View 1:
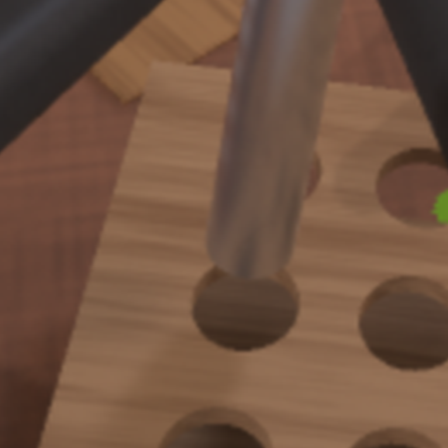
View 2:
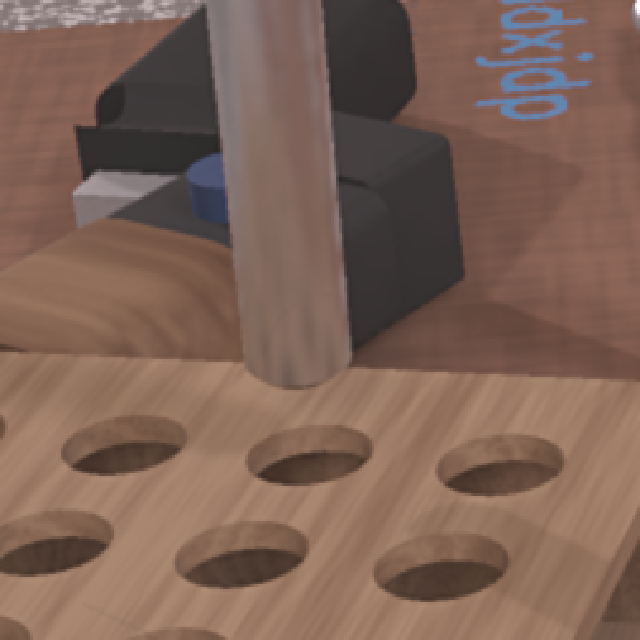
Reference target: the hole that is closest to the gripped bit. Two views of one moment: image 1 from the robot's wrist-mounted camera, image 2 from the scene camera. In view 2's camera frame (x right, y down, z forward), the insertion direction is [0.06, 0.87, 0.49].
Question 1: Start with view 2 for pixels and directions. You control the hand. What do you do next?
Tilt the gripped bit's top 2° left and 5° farther from the camera, pivoting on its bottom. Then push it straight in.
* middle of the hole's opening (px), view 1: [245, 302]
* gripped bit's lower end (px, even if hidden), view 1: [249, 247]
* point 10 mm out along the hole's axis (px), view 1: [250, 239]
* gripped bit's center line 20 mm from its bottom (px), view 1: [275, 101]
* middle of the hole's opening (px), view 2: [309, 454]
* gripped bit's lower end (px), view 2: [298, 367]
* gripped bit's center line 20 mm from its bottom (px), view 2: [279, 162]
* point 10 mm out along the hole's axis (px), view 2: [295, 352]
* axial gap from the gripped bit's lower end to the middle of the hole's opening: 8.6 mm
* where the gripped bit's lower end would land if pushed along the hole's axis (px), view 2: [311, 454]
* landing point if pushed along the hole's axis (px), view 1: [245, 301]
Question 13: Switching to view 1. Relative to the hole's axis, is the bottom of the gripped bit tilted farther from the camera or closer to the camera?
closer
